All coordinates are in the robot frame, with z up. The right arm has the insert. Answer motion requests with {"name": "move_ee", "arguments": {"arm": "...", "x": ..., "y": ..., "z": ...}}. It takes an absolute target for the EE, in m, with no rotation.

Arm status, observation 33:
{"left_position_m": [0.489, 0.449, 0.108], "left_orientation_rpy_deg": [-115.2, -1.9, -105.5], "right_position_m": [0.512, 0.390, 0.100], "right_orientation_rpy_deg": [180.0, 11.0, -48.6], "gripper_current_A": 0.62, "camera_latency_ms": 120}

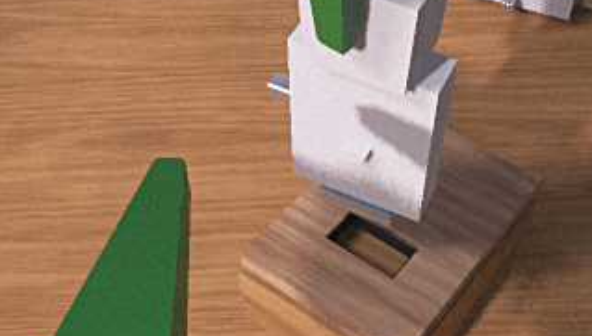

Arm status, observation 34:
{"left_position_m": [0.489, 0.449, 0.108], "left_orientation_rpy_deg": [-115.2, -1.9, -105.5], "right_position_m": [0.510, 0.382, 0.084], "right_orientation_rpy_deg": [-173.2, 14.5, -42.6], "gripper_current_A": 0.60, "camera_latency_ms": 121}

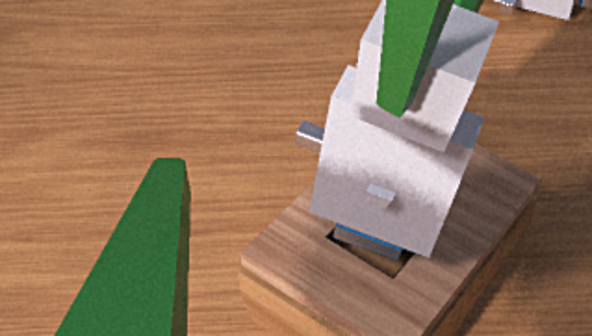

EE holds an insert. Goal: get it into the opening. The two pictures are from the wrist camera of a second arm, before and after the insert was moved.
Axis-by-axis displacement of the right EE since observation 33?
[-0.002, -0.008, -0.016]
